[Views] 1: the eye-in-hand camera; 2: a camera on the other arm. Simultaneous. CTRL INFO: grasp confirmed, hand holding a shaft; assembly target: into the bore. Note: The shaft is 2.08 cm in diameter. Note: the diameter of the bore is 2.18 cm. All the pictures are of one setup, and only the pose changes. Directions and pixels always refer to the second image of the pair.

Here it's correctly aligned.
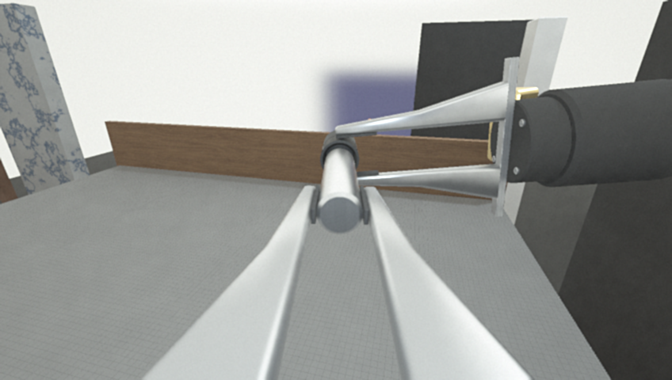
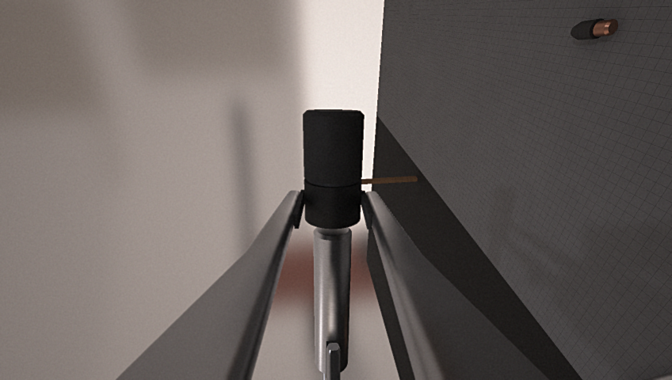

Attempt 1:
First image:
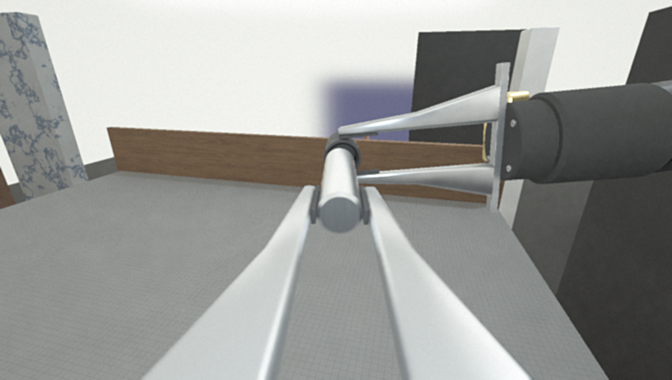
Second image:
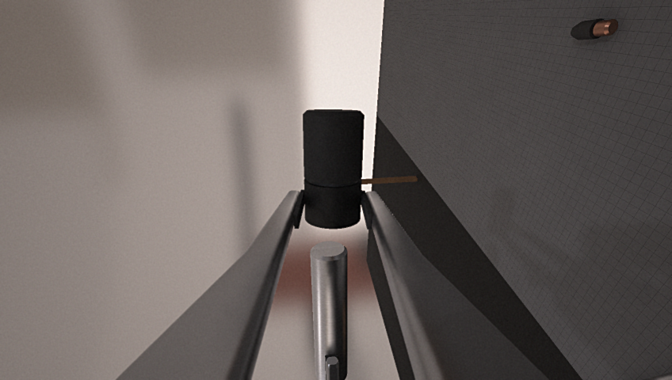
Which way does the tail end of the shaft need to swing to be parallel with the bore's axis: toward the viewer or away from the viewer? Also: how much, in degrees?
1° toward
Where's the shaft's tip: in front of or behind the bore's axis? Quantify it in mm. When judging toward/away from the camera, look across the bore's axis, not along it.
2.3 mm behind
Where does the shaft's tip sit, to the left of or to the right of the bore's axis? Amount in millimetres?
2.0 mm left
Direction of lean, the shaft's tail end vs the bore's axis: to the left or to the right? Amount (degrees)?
1° right
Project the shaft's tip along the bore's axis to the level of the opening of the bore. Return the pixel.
(328, 215)
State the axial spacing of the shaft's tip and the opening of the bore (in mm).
19.7

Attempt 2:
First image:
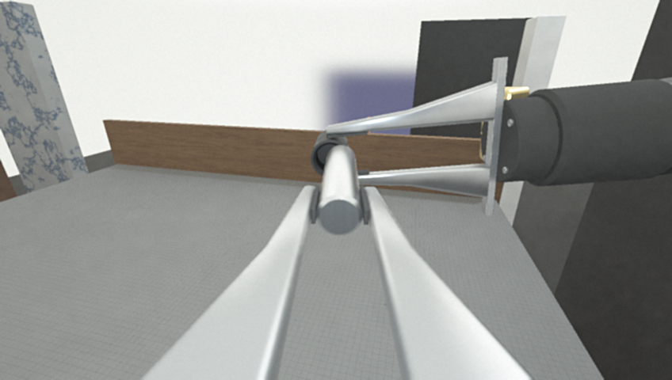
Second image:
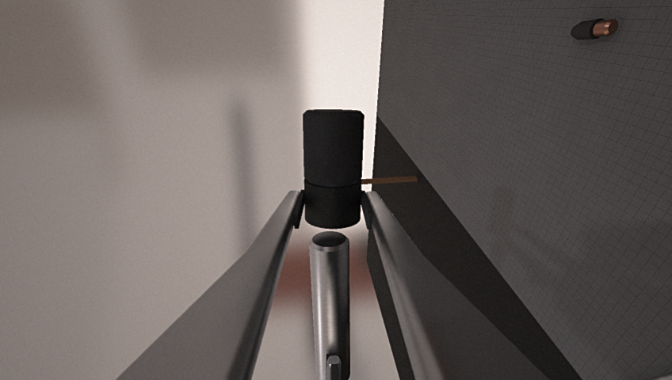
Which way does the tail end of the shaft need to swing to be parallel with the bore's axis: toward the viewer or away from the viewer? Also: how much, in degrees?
1° toward
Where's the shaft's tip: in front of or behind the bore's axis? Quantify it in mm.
8.3 mm in front
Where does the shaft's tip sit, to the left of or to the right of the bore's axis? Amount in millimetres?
1.8 mm left
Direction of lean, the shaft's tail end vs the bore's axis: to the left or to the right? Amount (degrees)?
2° right
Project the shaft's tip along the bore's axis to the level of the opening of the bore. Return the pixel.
(329, 223)
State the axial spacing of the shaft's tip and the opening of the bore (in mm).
8.3

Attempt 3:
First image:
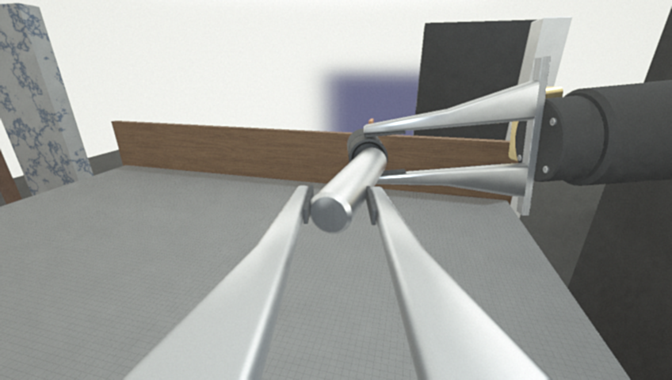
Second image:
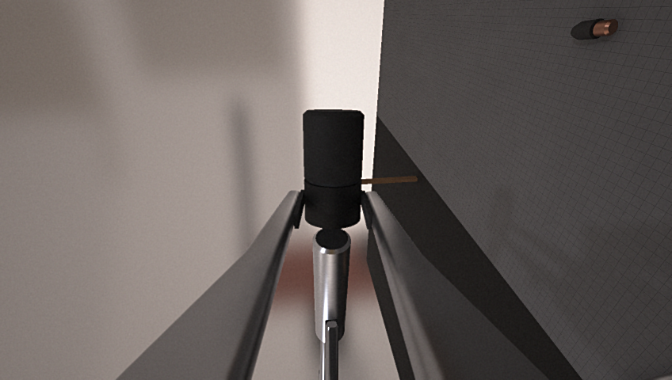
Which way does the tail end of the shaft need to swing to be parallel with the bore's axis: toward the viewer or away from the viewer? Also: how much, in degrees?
18° toward
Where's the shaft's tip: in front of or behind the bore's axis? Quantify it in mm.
1.9 mm in front
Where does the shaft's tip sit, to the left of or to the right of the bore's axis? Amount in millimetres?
0.4 mm left
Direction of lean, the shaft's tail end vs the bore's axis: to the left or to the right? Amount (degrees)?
0°
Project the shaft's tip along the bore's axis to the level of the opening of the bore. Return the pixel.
(331, 218)
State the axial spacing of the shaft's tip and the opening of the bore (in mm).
11.0
